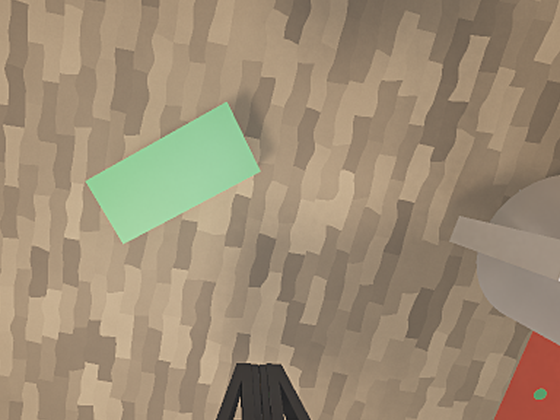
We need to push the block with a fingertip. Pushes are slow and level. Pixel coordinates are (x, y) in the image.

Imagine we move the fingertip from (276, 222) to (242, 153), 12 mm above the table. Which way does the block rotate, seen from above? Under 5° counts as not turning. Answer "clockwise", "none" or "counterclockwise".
counterclockwise
